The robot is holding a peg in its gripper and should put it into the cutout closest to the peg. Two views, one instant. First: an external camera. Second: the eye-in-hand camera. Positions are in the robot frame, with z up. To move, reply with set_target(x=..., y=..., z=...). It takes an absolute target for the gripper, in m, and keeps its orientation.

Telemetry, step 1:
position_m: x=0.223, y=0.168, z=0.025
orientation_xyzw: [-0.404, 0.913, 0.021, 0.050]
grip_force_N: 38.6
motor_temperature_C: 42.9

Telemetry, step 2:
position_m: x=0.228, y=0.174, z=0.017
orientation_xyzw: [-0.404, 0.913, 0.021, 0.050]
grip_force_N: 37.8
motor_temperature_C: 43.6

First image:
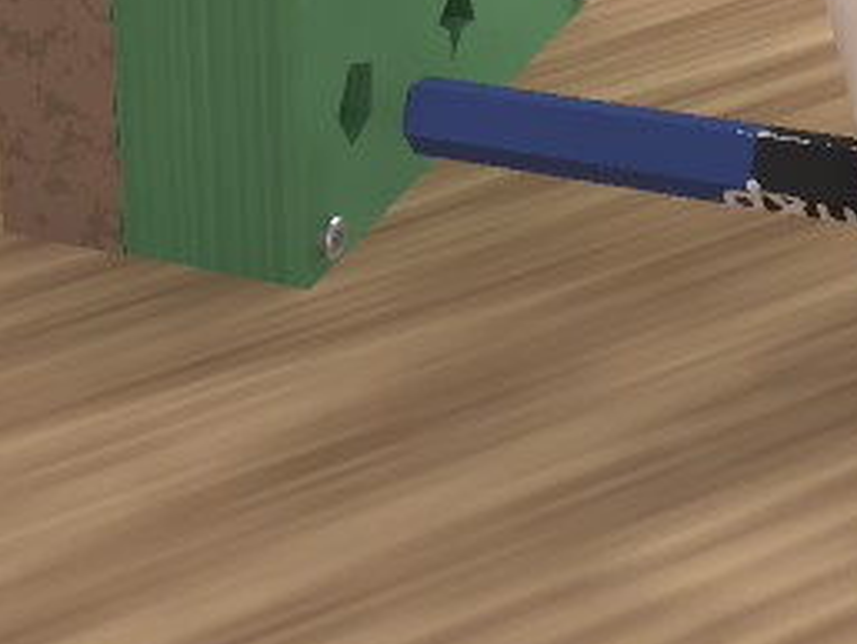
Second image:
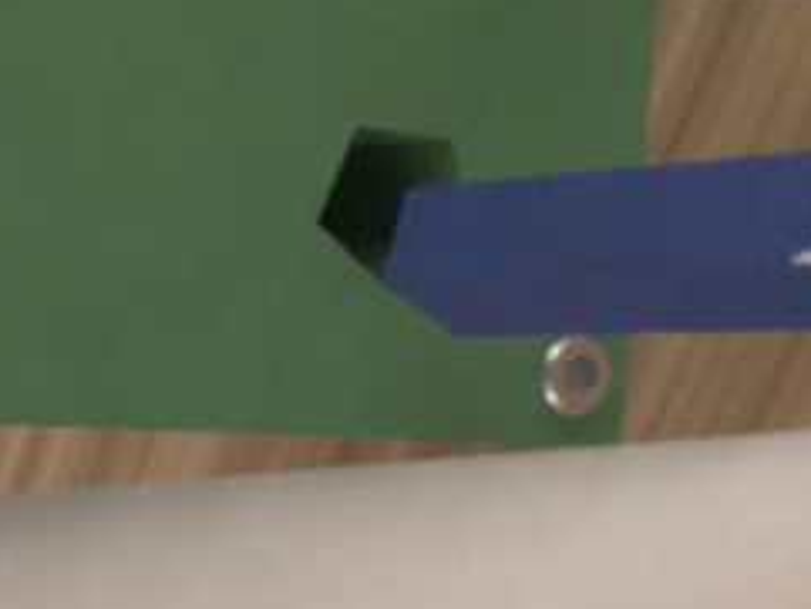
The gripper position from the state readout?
x=0.228, y=0.174, z=0.017

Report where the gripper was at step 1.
x=0.223, y=0.168, z=0.025

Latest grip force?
37.8 N
